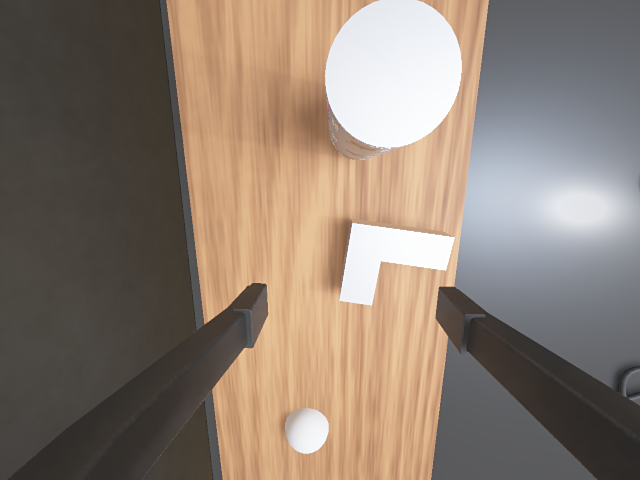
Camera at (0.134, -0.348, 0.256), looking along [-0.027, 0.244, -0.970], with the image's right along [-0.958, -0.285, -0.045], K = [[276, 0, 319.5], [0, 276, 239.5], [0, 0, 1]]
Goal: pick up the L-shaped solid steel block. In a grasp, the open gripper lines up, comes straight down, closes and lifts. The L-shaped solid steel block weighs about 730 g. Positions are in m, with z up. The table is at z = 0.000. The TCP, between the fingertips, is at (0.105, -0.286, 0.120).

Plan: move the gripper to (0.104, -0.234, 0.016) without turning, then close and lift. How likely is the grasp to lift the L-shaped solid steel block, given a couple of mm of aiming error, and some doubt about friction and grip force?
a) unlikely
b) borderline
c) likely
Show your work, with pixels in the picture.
Open fingertips: (280, 297) and (375, 299)
Their height above the table: 0.016 m
Way in: clear.
The fingers overlap it by 0.009 m from their tips.
They meet a corner or a slope.
That's too steep for friction to hold.
Answer: a

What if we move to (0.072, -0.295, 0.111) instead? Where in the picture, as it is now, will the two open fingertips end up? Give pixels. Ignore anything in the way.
(331, 295) and (493, 298)

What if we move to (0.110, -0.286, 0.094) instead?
(269, 279) and (413, 281)

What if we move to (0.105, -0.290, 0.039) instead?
(291, 251) and (401, 252)

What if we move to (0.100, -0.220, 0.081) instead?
(264, 355) and (387, 358)

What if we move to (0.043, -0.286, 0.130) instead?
(379, 342) and (561, 347)

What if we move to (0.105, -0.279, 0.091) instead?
(275, 288) and (416, 291)

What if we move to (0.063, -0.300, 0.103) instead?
(347, 285) and (503, 288)

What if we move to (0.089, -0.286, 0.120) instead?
(295, 307) and (464, 311)
